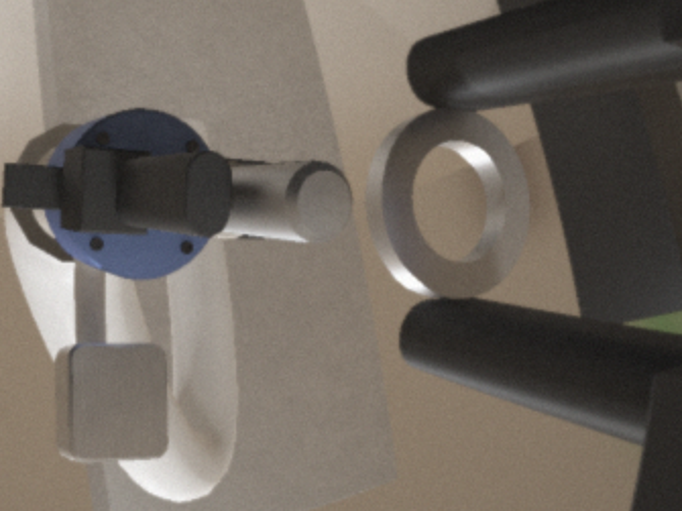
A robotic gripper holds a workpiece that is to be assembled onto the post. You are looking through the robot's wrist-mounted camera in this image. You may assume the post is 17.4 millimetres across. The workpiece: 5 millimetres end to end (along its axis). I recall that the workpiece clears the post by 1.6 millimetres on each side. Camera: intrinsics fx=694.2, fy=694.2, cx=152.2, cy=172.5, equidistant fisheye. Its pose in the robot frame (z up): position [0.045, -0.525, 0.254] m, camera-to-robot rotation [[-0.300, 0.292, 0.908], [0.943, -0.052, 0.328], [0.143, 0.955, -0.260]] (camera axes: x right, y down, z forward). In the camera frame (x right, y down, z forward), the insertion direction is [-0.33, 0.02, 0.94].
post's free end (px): (324, 202)
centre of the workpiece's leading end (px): (443, 204)
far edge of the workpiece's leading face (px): (510, 204)
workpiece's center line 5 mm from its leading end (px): (460, 201)
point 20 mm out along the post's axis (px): (383, 204)
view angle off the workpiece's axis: 37°
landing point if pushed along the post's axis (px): (344, 202)
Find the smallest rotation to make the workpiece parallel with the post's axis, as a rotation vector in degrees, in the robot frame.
[-2, 7, -6]
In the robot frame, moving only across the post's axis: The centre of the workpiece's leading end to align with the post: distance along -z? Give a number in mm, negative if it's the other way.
0.3
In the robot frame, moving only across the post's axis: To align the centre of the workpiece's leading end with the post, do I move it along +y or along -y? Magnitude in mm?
-y, 5.0 mm
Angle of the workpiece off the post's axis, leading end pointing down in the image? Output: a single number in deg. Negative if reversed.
6
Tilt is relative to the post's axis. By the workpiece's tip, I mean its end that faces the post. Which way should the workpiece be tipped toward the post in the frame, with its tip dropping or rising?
rising
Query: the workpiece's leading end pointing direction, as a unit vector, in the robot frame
[0.98, 0.10, -0.15]
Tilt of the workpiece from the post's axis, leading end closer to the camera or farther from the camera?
farther
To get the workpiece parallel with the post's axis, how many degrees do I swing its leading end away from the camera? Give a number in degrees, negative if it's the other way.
-7
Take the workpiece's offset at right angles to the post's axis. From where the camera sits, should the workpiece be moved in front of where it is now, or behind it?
in front
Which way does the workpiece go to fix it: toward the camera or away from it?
Toward the camera, 5.0 mm.
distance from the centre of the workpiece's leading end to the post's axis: 5.1 mm
